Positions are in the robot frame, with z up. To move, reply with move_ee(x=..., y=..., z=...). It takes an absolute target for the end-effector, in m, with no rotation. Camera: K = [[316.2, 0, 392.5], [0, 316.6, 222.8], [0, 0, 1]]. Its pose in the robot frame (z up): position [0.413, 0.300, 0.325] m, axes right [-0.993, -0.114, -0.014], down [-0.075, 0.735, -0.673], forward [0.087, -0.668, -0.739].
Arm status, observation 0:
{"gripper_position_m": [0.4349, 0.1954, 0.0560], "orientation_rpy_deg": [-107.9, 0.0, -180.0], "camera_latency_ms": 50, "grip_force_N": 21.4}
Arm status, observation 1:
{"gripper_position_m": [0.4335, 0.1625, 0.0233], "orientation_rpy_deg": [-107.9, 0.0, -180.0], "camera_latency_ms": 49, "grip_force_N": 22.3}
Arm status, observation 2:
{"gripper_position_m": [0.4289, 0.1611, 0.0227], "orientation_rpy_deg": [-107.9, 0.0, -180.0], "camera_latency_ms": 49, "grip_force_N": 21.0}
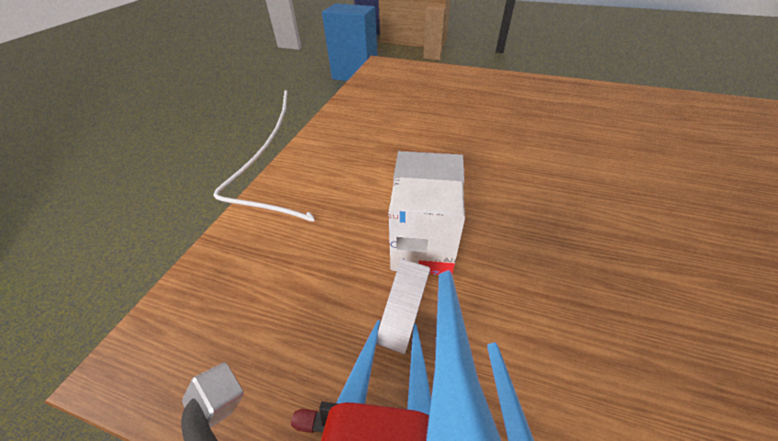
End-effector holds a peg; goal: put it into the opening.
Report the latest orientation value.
[-107.9, 0.0, -180.0]
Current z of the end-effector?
0.0227
